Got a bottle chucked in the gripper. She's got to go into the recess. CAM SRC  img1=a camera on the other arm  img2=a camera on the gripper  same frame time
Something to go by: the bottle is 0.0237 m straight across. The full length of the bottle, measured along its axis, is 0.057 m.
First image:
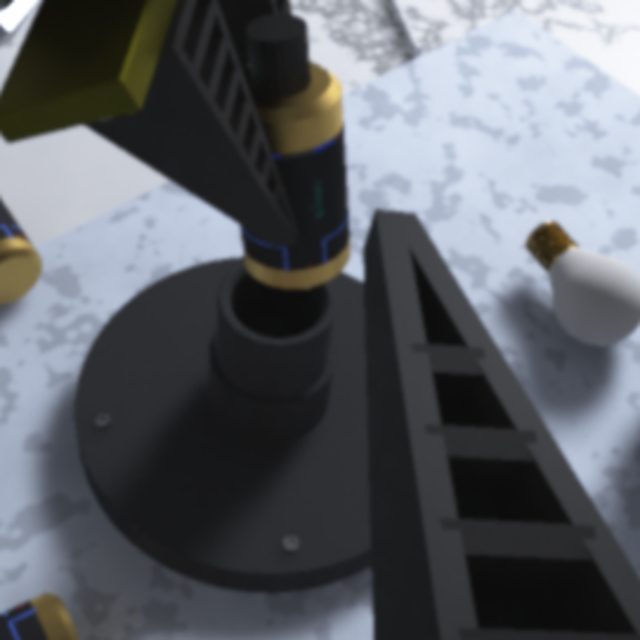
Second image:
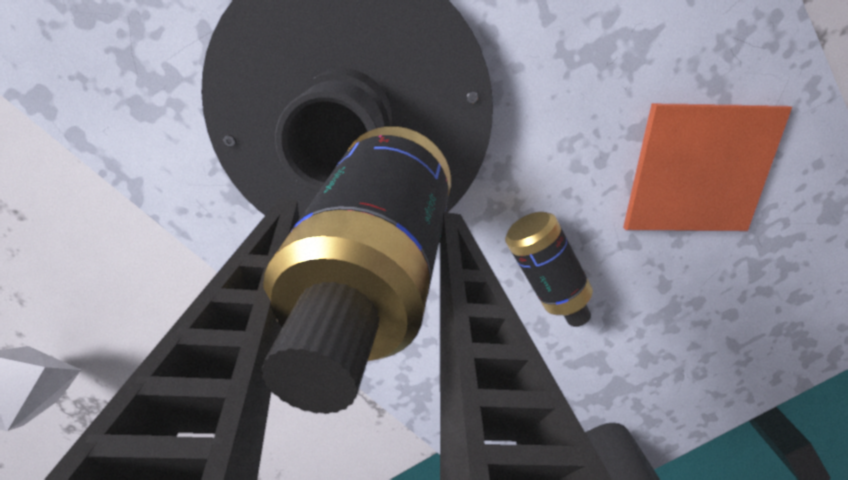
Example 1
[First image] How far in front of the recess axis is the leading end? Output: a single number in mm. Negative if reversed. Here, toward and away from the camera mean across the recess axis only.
+21.4
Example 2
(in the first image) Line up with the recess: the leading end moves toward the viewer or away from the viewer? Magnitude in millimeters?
21.4 mm away
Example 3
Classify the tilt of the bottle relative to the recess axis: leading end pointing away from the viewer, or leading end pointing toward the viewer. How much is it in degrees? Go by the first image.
10 degrees toward
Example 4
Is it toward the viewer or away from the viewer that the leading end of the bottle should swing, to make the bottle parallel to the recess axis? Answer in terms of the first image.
away
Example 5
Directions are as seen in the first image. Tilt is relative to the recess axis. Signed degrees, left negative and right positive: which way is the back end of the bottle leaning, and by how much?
-9°
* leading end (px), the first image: [298, 260]
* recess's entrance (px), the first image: [277, 298]
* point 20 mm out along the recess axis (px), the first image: [282, 246]
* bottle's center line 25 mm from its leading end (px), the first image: [289, 166]
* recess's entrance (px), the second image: [328, 144]
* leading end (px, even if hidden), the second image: [398, 175]
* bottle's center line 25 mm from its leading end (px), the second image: [371, 237]
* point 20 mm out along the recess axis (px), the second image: [316, 163]
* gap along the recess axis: 39.2 mm
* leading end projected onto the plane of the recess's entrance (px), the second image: [400, 135]
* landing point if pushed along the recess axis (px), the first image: [286, 365]
